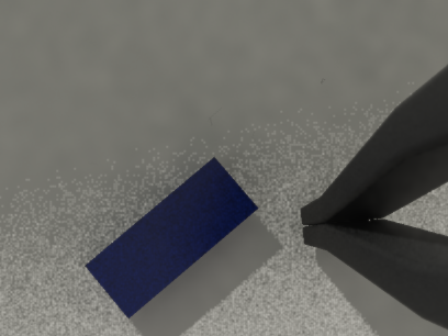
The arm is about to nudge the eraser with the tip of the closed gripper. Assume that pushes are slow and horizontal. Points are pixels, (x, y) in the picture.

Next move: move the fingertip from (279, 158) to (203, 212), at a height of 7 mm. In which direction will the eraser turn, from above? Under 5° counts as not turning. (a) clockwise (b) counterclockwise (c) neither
c
